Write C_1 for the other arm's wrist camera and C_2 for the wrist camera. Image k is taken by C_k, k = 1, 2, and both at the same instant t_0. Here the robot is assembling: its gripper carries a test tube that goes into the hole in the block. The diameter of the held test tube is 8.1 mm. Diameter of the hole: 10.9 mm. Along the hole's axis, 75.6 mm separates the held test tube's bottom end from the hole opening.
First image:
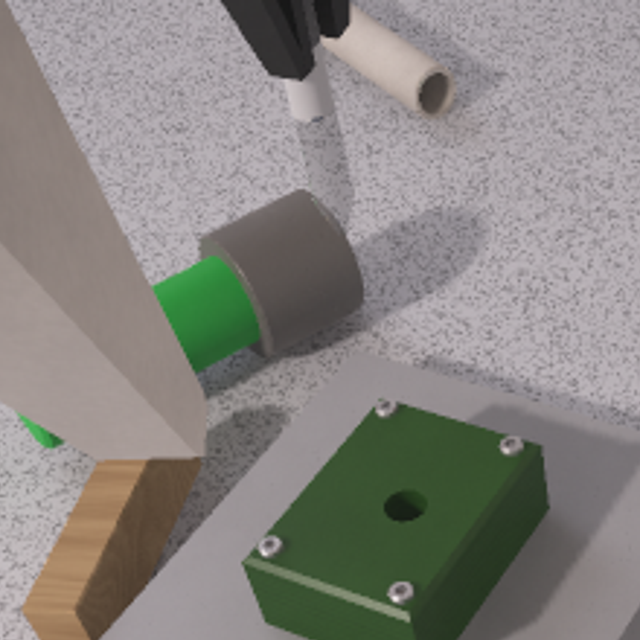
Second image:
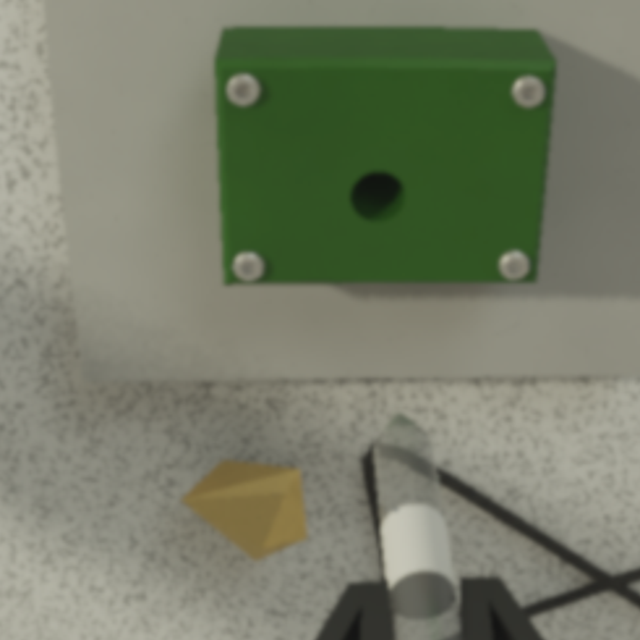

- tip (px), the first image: (341, 231)
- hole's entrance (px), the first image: (405, 505)
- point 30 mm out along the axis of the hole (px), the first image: (382, 409)
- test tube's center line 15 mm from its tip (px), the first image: (325, 160)
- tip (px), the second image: (399, 418)
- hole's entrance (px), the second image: (377, 197)
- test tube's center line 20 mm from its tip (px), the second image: (410, 505)
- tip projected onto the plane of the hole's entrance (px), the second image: (374, 201)
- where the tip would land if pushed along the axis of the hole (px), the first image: (408, 508)
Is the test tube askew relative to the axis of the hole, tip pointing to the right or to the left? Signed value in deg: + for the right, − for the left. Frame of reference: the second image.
-1
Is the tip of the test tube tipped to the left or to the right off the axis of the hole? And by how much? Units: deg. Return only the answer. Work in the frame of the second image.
1° left
